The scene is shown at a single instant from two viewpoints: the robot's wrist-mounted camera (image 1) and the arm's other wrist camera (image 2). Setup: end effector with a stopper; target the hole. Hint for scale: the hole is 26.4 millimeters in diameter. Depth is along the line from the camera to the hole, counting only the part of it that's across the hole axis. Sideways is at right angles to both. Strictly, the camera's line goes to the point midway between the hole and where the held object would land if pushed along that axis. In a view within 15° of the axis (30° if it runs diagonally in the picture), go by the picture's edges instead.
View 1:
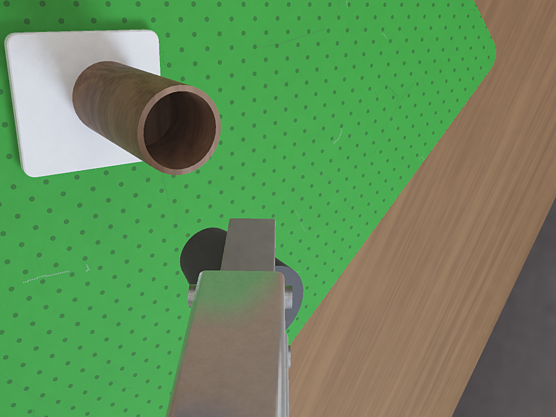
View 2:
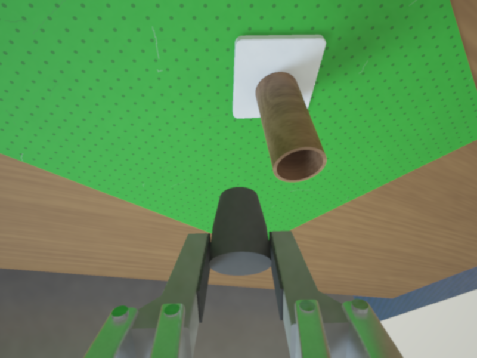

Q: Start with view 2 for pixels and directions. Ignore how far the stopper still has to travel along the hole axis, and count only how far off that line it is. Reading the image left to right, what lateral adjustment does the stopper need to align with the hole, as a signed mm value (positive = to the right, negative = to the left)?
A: +35 mm

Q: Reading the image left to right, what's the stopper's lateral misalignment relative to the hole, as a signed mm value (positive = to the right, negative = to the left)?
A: -35 mm

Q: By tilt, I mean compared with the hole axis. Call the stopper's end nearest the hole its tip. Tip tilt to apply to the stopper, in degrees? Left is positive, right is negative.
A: +5°

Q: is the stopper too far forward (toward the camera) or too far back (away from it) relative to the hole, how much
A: too far forward, 11 mm

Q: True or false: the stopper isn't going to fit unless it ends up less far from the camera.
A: False

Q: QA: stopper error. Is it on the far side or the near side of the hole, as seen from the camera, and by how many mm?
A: Near side, 11 mm
